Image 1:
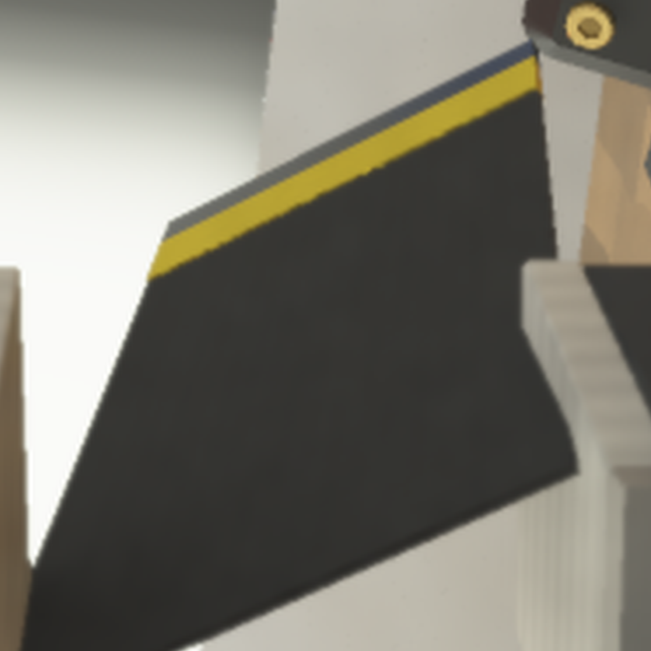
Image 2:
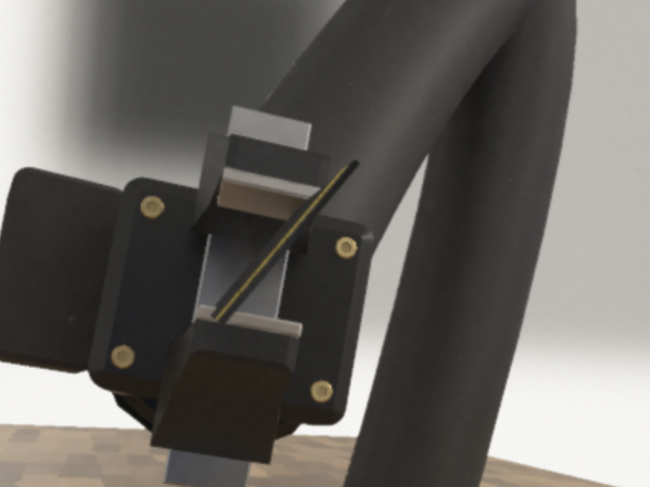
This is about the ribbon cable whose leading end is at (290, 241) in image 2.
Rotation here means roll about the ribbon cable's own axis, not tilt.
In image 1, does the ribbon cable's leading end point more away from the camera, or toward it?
Away

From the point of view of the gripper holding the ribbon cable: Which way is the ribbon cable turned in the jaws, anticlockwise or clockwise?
Anticlockwise

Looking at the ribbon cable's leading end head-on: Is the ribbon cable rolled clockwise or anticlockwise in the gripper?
Clockwise

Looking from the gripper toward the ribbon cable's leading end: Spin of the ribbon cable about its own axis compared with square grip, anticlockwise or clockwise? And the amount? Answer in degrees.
Anticlockwise, 29 degrees

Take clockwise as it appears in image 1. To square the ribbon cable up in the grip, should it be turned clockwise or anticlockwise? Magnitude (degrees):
Clockwise, 29 degrees
